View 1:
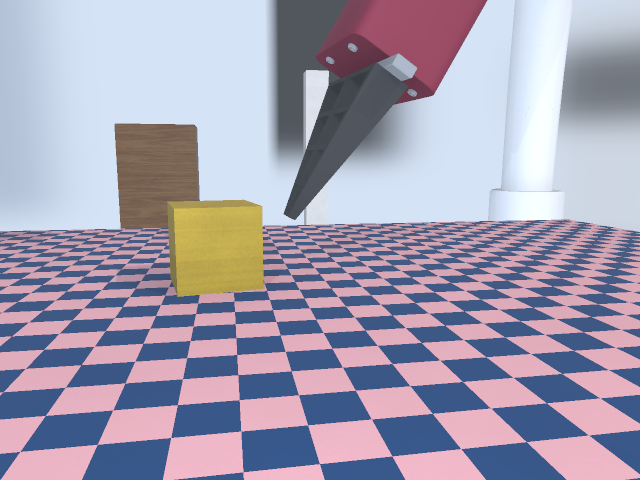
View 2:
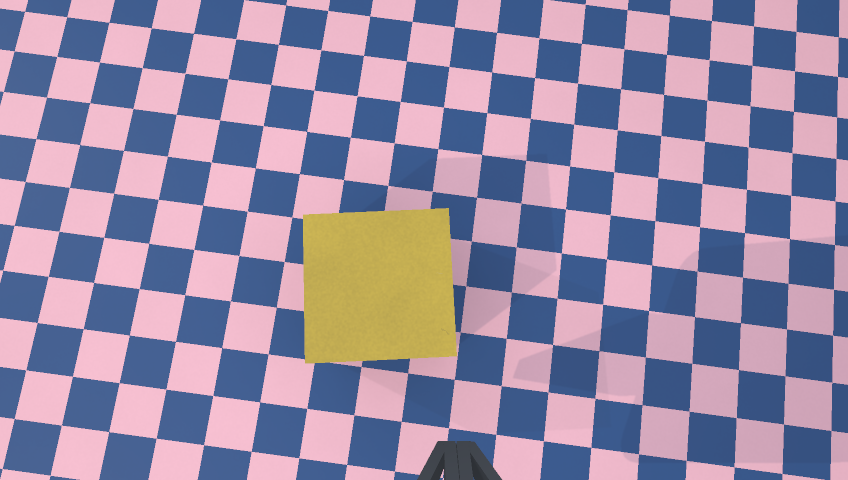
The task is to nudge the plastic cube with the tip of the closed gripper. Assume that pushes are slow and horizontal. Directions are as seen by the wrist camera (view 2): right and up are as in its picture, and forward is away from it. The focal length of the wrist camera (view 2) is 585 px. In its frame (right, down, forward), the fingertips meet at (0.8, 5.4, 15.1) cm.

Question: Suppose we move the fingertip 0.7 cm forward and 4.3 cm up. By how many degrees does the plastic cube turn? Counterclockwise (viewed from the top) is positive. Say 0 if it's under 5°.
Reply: 34
